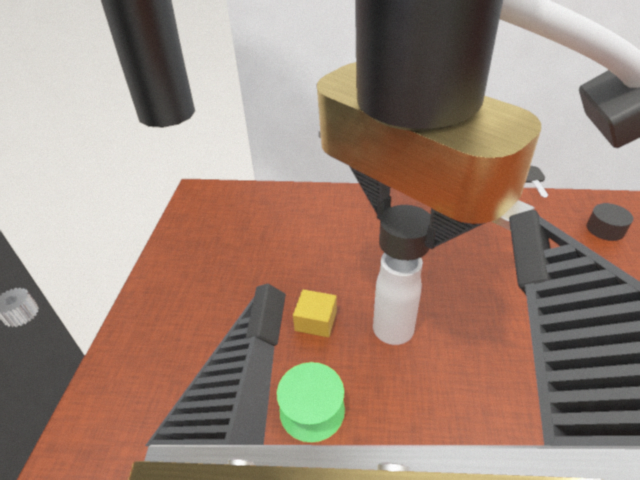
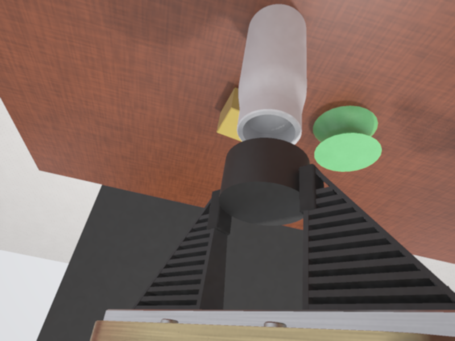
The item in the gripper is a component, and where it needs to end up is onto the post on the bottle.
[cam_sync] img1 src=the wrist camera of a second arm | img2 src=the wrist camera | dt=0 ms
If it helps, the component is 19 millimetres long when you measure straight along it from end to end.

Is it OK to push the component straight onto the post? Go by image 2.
Yes. It's lined up and straight, so guide it straight on.
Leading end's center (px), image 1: (404, 243)
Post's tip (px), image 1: (401, 260)
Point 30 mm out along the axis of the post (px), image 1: (406, 226)
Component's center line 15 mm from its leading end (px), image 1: (406, 225)
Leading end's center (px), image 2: (266, 164)
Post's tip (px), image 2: (268, 133)
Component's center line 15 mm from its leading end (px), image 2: (264, 197)
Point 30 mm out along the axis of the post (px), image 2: (263, 195)
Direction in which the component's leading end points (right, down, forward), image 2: [0.14, -0.82, 0.56]
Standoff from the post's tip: 16.0 mm
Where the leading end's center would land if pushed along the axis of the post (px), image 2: (269, 133)
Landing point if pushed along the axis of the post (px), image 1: (402, 260)

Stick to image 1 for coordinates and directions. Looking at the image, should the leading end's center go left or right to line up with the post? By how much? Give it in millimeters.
Left, 0.2 mm
